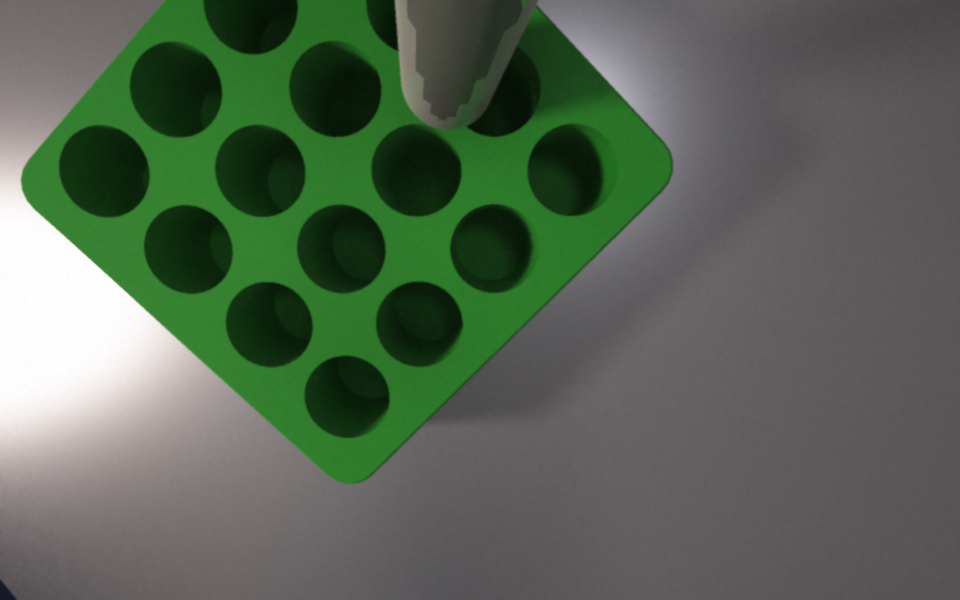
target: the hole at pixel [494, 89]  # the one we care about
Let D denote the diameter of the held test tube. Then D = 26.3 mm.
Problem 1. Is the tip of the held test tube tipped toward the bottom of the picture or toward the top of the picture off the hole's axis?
Down

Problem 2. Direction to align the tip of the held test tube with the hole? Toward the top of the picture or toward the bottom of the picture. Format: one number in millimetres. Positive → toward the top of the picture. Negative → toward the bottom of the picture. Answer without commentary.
0.3

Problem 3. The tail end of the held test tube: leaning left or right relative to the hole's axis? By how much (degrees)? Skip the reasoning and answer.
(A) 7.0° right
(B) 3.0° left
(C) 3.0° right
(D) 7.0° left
A

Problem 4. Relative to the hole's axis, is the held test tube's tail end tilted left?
No
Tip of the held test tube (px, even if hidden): (447, 83)
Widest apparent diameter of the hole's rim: 96 px
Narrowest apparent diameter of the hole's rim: 92 px
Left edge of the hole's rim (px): (448, 89)
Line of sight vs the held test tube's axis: 17.9°
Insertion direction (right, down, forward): [0.00, -0.14, 0.99]
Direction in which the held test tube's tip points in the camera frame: [-0.12, -0.08, 0.99]
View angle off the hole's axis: 13.8°

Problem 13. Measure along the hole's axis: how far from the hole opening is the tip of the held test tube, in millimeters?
Hard to tell when looking along the axis: probably 2 to 21 mm. A side view would help.
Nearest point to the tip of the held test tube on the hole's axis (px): (495, 82)
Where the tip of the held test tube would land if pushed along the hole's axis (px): (448, 90)
